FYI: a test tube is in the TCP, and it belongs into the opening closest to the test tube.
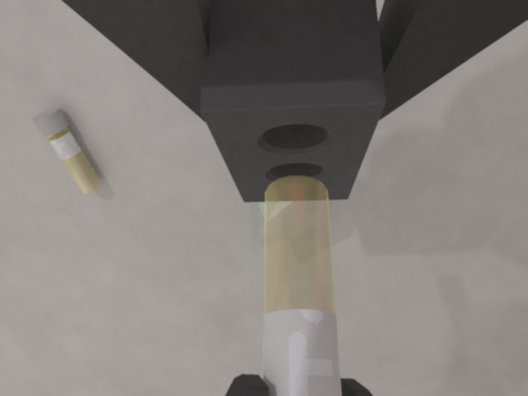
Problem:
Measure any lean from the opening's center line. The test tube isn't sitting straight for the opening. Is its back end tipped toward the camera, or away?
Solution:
Toward
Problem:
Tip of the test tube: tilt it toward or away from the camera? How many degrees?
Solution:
Toward, 11°
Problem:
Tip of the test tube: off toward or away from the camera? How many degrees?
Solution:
Away, 11°
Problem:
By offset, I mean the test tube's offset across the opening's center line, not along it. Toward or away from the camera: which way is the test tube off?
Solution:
Toward the camera
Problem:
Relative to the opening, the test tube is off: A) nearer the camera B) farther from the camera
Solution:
A
